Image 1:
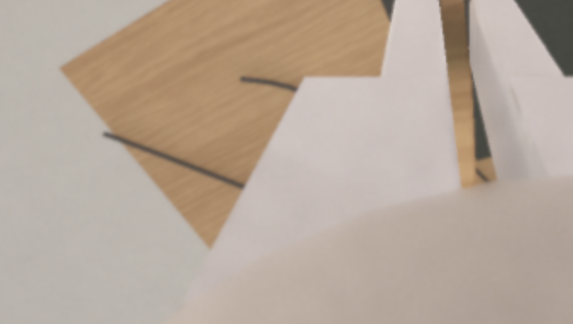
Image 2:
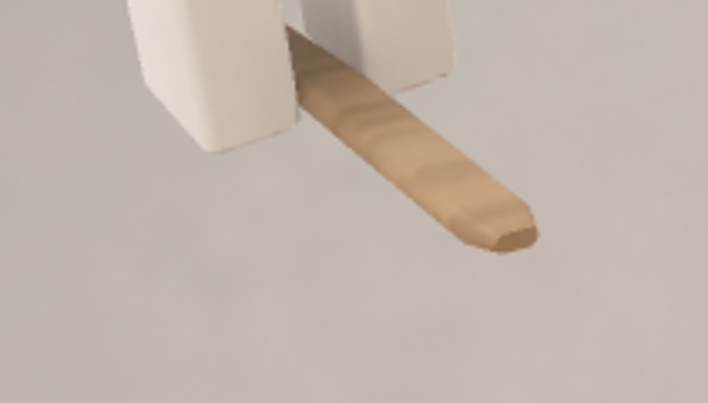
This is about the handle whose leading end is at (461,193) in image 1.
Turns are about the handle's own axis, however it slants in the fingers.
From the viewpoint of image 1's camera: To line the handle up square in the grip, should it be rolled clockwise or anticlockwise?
Clockwise
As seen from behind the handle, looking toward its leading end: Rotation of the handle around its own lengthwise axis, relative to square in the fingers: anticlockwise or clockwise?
Anticlockwise
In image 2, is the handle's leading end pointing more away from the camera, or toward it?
Toward
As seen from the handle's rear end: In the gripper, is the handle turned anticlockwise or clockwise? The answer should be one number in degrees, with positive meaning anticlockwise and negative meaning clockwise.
10
